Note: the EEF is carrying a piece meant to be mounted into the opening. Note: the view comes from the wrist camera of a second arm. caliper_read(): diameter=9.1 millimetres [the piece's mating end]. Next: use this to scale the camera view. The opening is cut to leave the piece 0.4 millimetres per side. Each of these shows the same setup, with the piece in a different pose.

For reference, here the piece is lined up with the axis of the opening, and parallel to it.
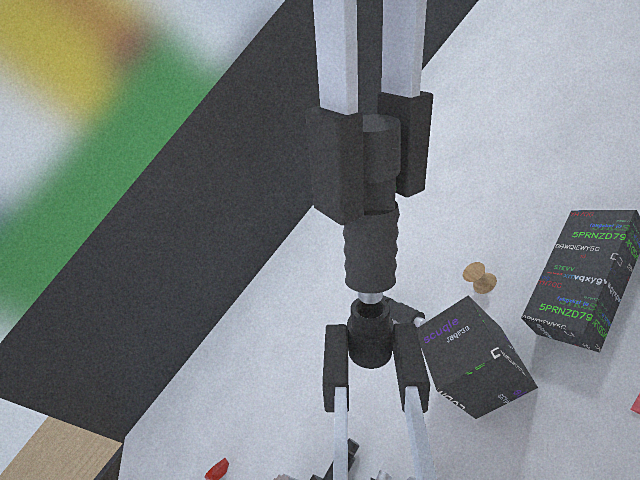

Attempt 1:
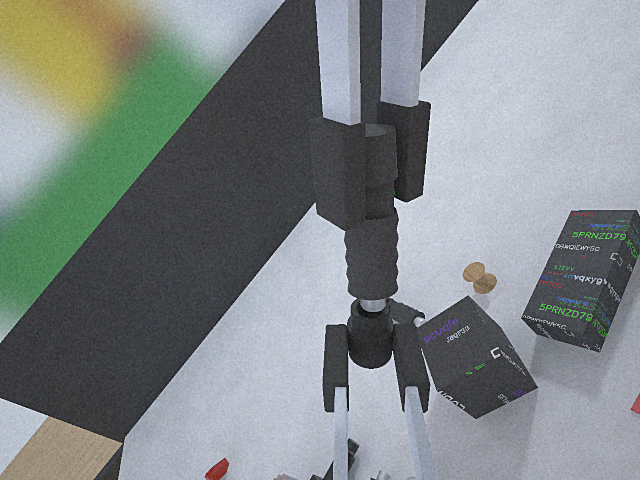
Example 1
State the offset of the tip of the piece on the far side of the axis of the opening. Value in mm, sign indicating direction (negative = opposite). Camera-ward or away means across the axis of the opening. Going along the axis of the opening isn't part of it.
-1.4
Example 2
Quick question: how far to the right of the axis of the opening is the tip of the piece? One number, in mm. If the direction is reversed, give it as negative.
1.0
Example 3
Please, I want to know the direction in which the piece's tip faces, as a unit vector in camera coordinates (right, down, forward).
[0.09, 0.87, 0.48]

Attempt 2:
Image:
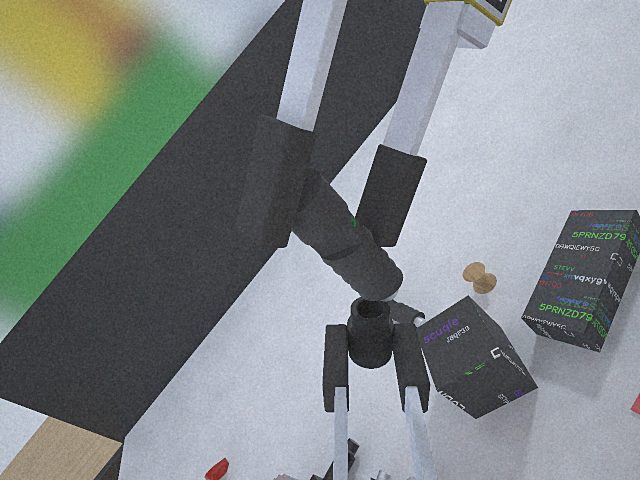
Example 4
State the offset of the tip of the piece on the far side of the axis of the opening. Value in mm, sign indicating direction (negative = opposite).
5.8
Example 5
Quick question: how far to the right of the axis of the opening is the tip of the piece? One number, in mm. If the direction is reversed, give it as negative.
6.2
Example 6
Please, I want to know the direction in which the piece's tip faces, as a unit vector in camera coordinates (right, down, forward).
[0.51, 0.50, 0.70]

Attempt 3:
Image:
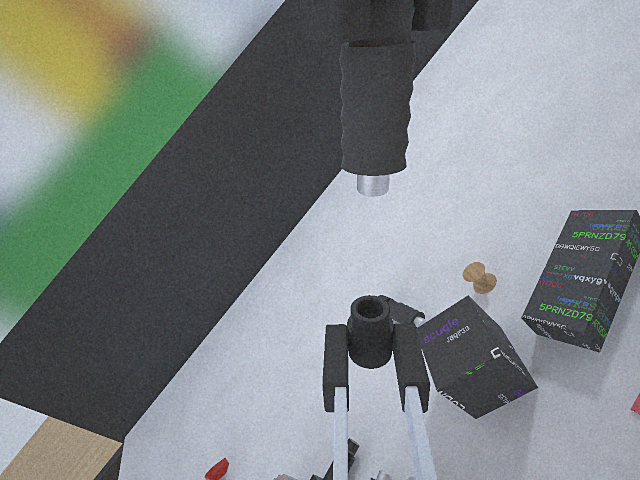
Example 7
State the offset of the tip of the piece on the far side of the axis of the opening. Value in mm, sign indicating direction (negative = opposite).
-4.3
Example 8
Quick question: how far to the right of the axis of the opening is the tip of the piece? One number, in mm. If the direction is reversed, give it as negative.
0.6
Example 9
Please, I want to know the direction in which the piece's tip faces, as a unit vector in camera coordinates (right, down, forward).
[0.05, 0.83, 0.55]

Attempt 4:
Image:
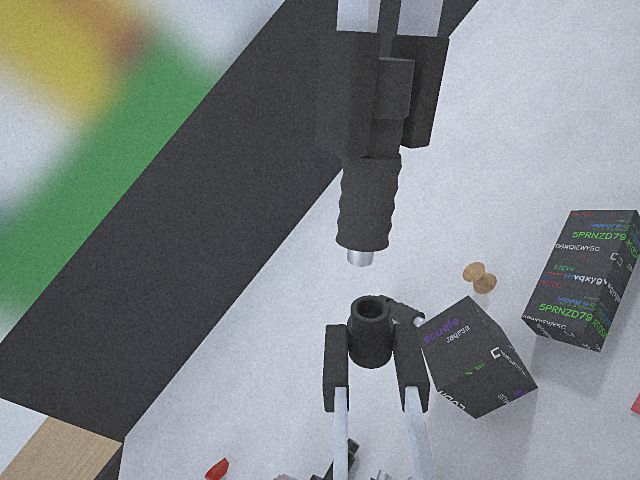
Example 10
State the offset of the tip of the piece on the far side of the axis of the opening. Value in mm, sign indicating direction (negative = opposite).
1.4
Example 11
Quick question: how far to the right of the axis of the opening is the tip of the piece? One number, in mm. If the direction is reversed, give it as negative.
-3.6
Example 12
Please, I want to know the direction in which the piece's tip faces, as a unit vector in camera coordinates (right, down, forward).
[-0.05, 0.87, 0.49]

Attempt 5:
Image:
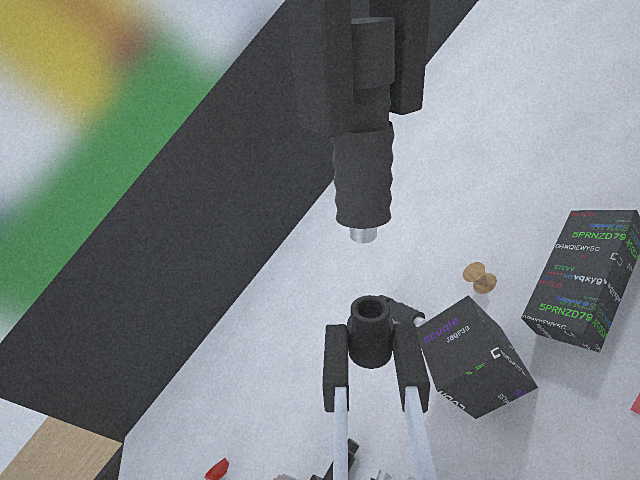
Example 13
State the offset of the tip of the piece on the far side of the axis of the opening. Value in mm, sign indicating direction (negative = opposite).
3.2
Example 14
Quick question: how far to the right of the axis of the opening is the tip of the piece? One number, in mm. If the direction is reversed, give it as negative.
-2.3
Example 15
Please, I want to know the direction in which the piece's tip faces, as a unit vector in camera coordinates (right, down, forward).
[0.07, 0.82, 0.56]

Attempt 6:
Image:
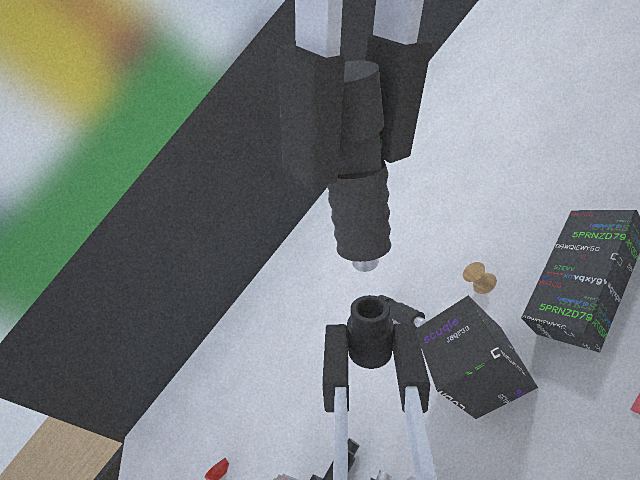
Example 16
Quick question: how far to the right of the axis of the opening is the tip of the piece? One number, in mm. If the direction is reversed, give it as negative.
-1.7
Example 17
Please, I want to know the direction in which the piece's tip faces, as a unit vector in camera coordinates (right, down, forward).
[0.15, 0.75, 0.64]

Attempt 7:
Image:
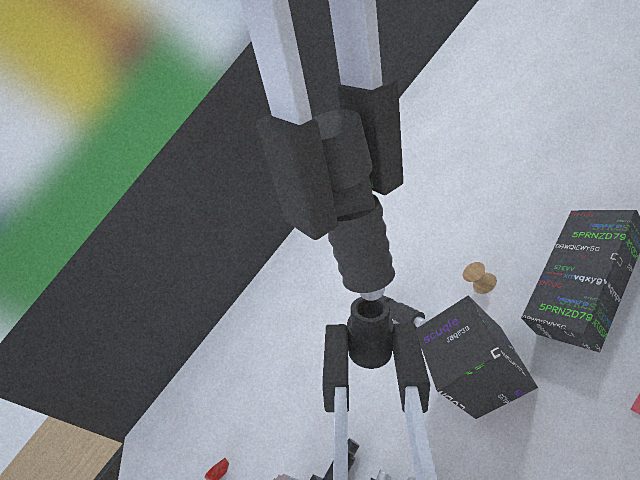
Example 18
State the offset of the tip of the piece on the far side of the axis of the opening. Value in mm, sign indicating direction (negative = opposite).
-2.9
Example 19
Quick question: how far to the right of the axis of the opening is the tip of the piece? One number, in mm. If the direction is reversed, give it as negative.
0.7
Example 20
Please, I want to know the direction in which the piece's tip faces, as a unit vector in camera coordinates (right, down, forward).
[0.26, 0.73, 0.63]
